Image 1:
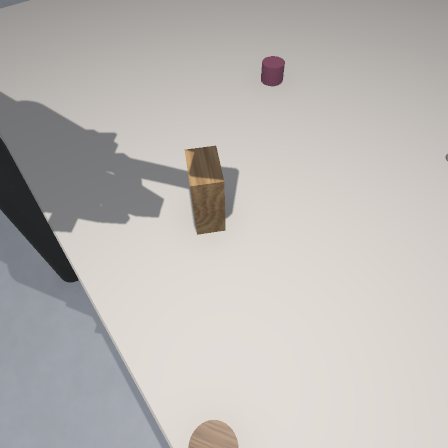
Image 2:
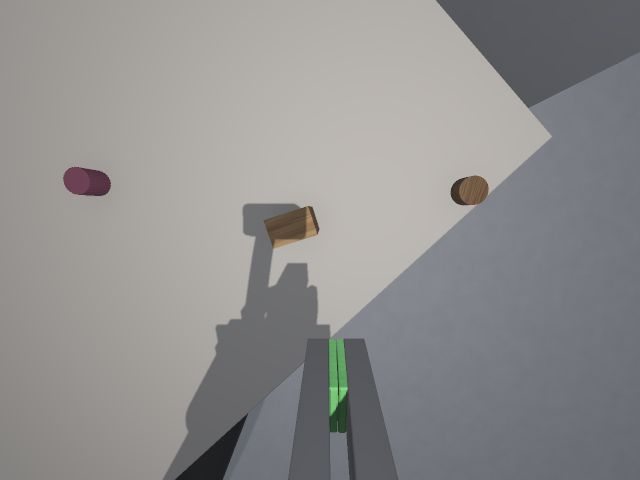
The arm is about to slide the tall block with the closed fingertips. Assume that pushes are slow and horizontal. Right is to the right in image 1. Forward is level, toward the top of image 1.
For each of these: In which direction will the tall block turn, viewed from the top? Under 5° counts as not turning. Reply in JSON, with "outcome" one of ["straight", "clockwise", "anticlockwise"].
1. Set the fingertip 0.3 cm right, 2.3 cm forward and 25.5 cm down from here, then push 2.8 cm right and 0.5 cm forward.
{"outcome": "anticlockwise"}
